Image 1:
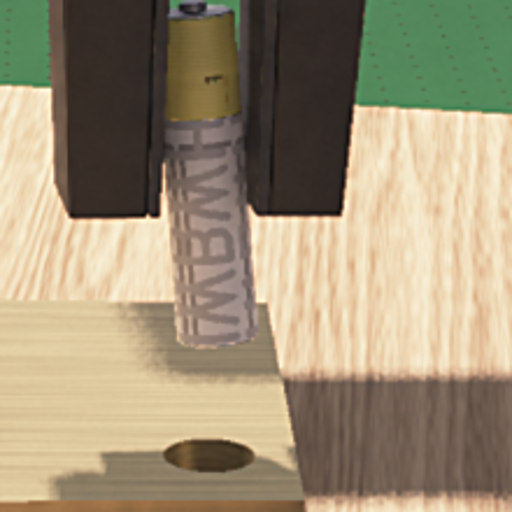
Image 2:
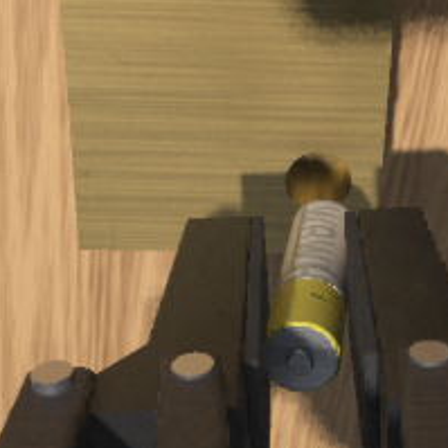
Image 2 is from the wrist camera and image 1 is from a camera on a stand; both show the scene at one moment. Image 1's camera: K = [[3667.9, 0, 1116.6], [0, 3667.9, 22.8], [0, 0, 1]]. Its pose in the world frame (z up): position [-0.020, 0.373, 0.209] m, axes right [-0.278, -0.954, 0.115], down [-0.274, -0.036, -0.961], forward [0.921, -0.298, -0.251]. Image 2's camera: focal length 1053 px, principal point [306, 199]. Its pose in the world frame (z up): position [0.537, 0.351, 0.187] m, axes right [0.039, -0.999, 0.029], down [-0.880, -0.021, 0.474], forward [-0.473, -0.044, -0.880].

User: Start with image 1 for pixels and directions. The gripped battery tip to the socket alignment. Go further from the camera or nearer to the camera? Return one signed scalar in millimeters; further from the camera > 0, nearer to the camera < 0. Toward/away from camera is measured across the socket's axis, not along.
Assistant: +0.1

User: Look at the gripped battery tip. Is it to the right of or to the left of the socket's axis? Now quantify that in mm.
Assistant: Right, 0.3 mm

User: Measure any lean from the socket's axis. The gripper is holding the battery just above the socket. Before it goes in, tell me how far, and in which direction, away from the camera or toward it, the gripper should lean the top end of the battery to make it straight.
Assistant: 6.5 degrees, toward the camera

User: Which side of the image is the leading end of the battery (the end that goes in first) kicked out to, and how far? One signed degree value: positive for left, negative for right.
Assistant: -7.2°

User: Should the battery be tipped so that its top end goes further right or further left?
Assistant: right
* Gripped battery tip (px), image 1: [218, 338]
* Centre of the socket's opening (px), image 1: [209, 455]
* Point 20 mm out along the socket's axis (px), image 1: [217, 314]
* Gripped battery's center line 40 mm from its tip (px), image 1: [195, 41]
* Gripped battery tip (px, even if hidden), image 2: [323, 228]
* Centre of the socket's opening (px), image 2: [318, 181]
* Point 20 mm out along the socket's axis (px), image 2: [323, 237]
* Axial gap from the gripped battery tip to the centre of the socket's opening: 16.7 mm
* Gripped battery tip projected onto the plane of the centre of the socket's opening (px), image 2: [319, 182]
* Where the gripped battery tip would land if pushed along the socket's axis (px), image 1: [211, 455]
